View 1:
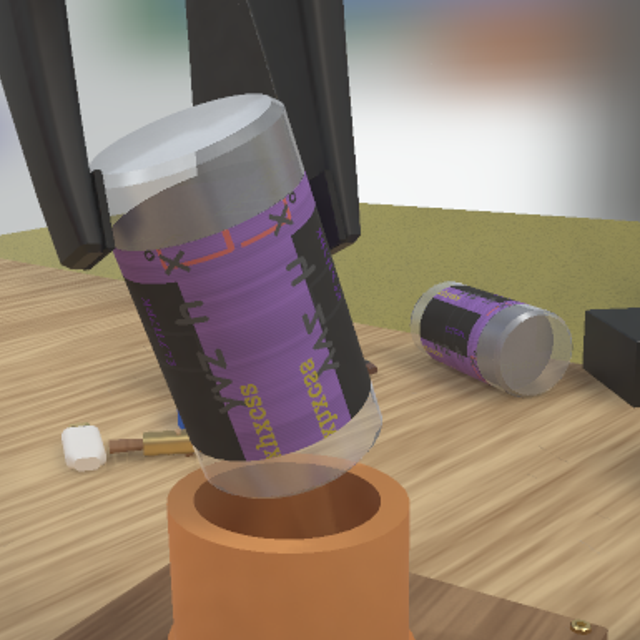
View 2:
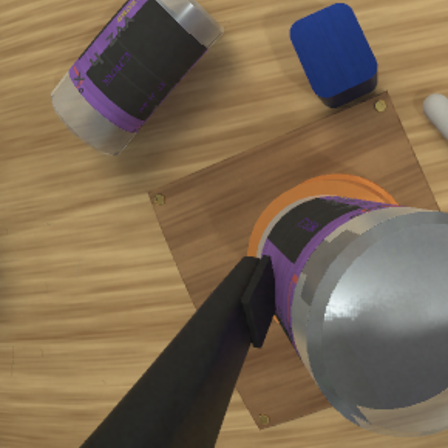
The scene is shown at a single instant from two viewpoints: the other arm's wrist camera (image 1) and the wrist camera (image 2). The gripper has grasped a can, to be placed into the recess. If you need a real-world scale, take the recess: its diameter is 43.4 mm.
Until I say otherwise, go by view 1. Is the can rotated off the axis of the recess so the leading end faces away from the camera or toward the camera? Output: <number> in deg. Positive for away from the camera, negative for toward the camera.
12
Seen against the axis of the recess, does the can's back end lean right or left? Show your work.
Leading end at x=292, y=445
50 mm back along its center line: x=222, y=252
If it were straight, that would be at x=286, y=228
The difference has a component of 64.3 px left
At about 4.74 px/mm, that's 64.3 / 4.74 = 13.6 mm
Its back end leans asin(13.6 / 50) = 16° that way, so its leading end points right
=> left
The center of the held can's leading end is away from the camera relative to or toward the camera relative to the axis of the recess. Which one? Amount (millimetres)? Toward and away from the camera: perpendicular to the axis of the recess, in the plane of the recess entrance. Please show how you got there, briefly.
Leading end at x=292, y=445, recess at x=285, y=497
Gap along the axis ≈ 13.7 mm
Pushed straight in, it lands at x=293, y=501
Its miss has a component of 3.8 px toward the camera
Scale that way ≈ 1.79 px/mm
Offset = 3.8 / 1.79 = 2.1 mm
=> toward, 2.1 mm
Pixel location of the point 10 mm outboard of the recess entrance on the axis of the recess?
x=284, y=457
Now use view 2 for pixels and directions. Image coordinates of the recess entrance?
x=329, y=264
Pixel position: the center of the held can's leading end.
x=324, y=263
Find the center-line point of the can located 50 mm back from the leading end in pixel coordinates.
x=379, y=299
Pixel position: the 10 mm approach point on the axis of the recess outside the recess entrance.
x=326, y=269
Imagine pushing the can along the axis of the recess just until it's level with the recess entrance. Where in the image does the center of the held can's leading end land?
x=328, y=256
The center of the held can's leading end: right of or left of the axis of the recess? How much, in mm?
left, 0.2 mm
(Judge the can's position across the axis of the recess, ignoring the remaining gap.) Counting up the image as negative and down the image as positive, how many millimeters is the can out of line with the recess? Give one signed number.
-2.8 mm
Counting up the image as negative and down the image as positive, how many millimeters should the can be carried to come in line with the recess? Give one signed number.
+2.8 mm
